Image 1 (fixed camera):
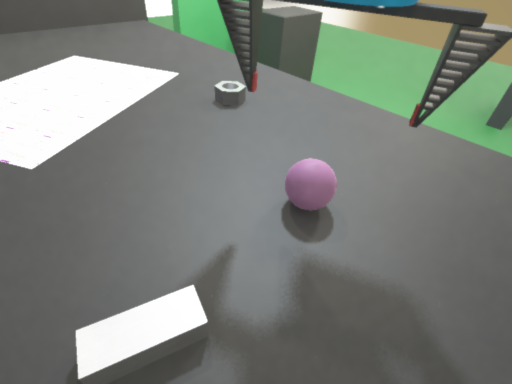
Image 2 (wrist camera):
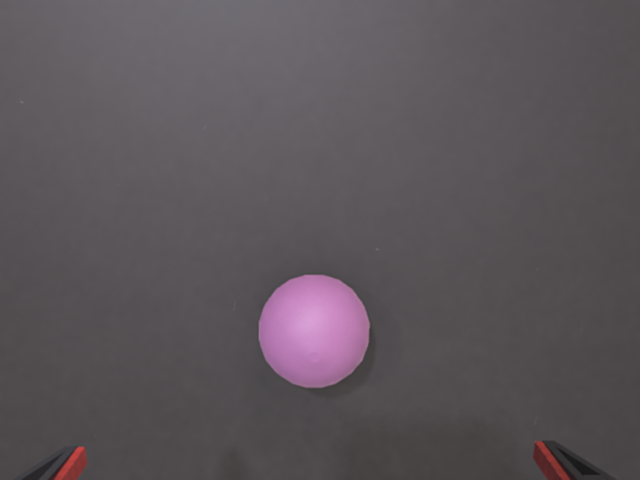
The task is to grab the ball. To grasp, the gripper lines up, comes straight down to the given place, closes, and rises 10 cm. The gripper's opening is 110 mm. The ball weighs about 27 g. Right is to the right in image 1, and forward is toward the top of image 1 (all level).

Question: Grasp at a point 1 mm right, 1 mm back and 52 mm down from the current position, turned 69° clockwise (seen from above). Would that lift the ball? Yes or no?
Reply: No
